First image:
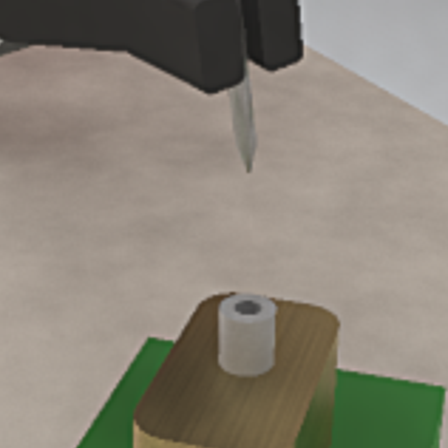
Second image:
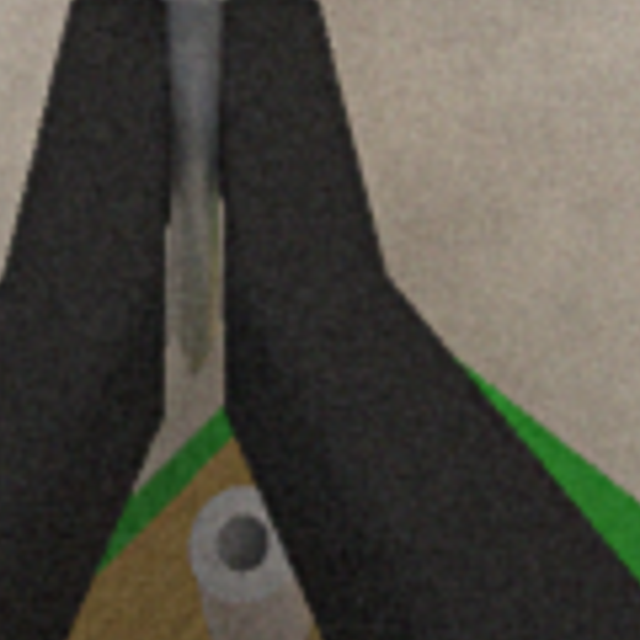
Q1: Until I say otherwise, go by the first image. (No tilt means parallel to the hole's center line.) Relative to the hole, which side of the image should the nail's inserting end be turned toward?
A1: Left
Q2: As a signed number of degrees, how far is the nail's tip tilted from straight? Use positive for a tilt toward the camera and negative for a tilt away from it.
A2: -5°
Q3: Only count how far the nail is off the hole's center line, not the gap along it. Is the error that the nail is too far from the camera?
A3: Yes
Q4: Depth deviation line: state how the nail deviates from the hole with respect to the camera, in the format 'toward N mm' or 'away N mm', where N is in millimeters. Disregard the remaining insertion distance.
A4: away 1.5 mm
